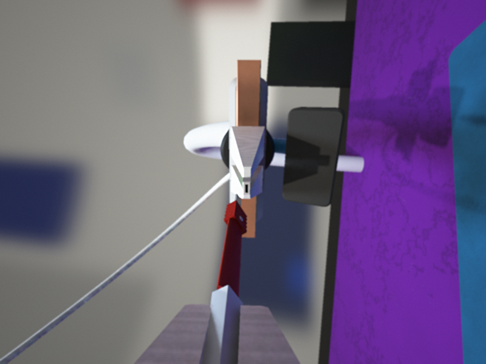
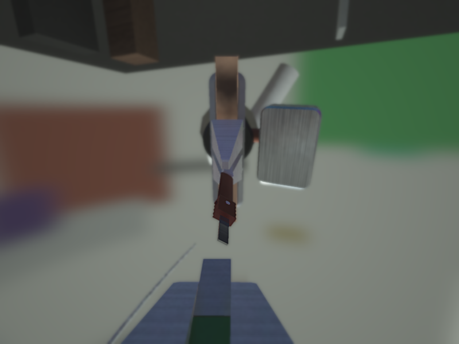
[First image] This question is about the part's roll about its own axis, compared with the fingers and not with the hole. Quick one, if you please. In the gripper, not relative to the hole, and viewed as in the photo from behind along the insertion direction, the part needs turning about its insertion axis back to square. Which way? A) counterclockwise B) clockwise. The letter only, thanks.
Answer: B
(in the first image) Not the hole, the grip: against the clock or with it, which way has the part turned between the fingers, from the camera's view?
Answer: against
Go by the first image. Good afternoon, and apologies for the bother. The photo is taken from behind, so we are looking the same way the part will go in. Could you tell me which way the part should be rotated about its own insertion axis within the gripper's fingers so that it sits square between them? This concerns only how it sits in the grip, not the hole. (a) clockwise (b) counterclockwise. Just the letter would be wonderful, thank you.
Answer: a
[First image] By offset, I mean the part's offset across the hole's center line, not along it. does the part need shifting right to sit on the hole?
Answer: yes
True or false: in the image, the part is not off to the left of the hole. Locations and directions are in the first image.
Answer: False
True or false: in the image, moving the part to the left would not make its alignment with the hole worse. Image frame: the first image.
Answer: False
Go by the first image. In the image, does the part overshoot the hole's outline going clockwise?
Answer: No.
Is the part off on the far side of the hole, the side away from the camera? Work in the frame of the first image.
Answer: No
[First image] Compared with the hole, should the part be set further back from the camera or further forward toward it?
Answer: Further back
